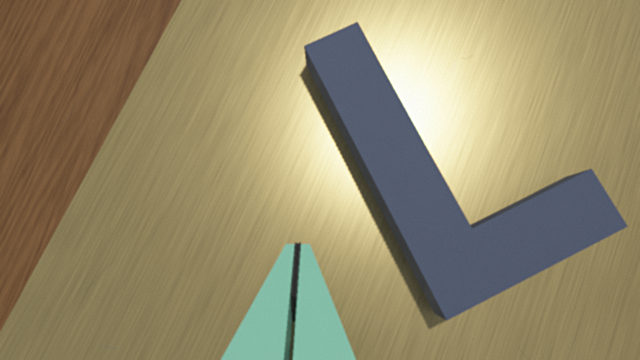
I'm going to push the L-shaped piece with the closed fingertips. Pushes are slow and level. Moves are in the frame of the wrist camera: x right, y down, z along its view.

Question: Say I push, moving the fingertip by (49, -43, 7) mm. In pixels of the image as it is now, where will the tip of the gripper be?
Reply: (420, 144)

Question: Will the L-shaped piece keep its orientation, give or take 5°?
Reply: No.

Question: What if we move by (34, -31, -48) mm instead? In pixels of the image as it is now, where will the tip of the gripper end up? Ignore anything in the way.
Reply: (418, 171)

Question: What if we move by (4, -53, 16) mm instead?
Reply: (310, 123)
